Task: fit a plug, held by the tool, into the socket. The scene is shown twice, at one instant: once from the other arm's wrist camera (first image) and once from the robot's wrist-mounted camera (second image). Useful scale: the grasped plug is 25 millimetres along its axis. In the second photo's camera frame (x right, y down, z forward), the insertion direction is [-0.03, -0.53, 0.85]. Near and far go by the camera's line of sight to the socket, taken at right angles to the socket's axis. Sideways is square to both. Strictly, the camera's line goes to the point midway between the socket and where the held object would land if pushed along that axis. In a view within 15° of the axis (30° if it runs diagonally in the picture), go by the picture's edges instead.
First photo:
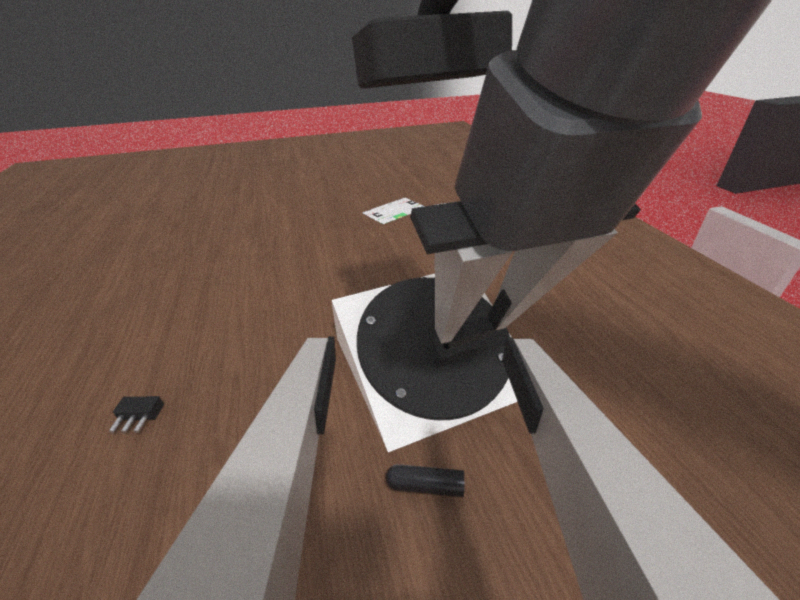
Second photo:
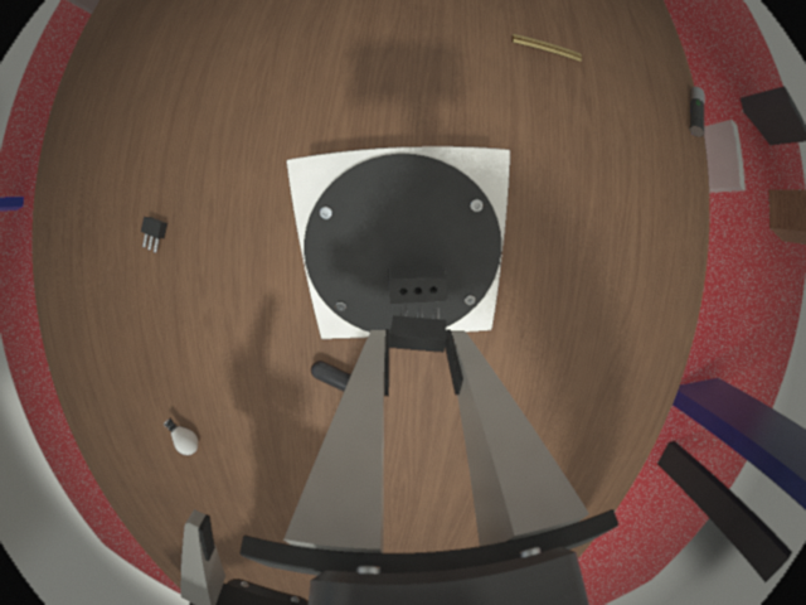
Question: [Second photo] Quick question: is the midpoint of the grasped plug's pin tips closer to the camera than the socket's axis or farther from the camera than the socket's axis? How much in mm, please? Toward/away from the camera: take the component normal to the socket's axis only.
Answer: Farther, 4.9 mm

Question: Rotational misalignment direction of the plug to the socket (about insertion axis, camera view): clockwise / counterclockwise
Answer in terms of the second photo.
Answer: clockwise

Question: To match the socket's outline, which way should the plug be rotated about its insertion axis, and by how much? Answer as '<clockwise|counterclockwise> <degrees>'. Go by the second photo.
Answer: counterclockwise 4

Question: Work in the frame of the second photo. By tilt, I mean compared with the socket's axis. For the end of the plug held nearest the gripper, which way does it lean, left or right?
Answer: left

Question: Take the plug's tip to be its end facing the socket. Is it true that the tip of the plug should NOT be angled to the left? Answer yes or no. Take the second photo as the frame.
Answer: no
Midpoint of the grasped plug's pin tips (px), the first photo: (463,342)
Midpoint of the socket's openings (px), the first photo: (457,342)
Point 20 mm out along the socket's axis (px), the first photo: (464,327)
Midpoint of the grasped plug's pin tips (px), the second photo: (420,307)
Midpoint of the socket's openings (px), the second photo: (418,291)
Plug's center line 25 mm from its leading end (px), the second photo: (417,344)
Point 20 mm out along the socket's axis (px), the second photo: (421,312)
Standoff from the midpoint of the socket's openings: 8.7 mm
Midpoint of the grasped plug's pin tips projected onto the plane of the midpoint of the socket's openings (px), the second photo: (418,298)
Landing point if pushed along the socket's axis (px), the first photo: (460,348)

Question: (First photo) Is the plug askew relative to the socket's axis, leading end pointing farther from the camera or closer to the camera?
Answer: Farther

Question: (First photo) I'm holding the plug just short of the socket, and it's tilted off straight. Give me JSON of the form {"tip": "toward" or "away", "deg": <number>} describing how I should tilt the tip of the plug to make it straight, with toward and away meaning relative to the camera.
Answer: {"tip": "toward", "deg": 10}
